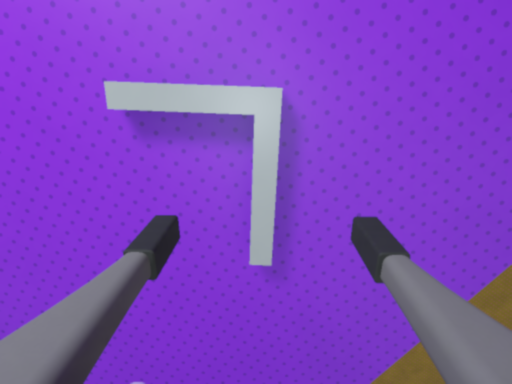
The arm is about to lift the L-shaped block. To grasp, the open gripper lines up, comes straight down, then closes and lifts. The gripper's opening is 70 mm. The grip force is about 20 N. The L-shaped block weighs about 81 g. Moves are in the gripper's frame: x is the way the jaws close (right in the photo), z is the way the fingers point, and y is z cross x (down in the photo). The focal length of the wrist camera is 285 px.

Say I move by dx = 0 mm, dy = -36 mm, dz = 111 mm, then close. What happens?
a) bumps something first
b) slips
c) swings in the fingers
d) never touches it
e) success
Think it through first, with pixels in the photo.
Open fingertips: (217, 114) and (313, 114)
Their height above the table: 9 mm
Way in: a finger hits the L-shaped block at (213, 108).
Answer: a
